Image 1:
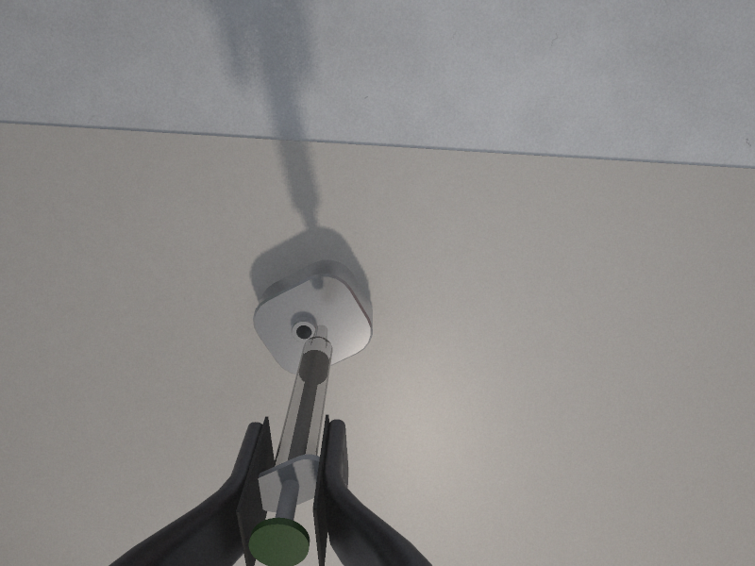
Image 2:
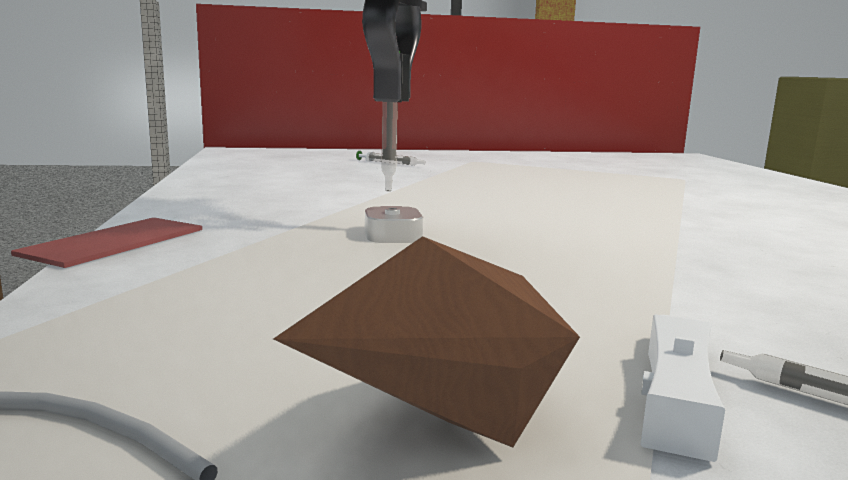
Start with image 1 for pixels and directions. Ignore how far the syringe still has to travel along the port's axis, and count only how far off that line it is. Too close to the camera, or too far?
Too close.
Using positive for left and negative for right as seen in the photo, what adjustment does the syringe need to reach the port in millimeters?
+6 mm
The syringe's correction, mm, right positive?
-6 mm
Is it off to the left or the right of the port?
right
